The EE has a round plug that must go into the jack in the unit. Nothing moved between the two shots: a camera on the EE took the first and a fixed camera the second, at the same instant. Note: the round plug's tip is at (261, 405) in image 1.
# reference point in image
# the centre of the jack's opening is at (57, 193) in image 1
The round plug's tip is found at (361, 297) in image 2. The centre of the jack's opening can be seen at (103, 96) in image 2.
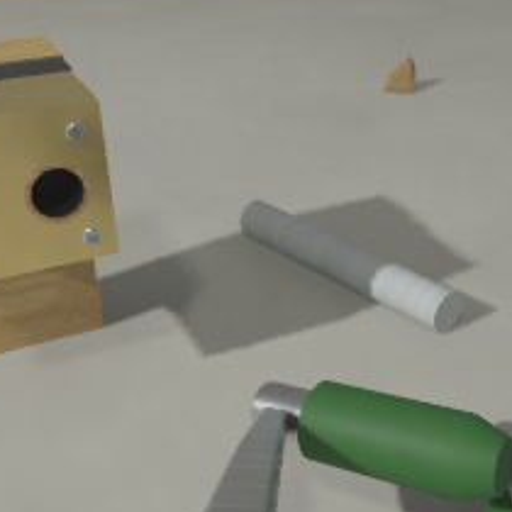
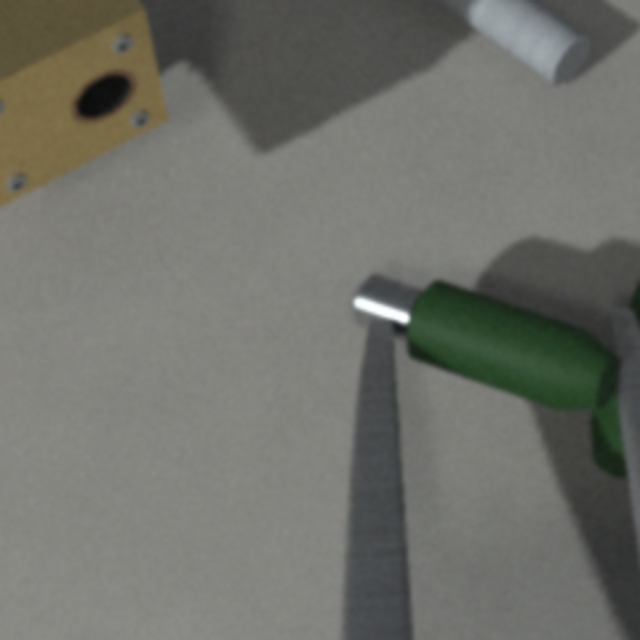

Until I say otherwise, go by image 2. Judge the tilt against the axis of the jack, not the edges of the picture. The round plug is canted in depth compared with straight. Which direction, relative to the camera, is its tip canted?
Away from the camera
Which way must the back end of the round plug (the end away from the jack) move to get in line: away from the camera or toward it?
Away from the camera
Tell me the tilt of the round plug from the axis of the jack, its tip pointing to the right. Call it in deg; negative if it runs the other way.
-31
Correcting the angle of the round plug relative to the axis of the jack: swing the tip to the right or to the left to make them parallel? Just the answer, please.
Right
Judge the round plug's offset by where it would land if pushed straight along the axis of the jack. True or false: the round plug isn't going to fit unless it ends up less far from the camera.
True
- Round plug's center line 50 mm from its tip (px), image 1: (499, 465)
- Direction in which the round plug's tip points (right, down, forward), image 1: [-0.83, -0.13, 0.54]
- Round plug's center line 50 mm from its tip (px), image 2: (603, 380)
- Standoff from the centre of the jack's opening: 42.2 mm
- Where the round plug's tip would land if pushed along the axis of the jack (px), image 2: (247, 139)
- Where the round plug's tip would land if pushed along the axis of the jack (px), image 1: (189, 307)
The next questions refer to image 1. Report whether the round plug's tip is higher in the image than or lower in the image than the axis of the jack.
Lower
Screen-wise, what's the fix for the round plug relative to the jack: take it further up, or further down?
Take it further up on the screen.
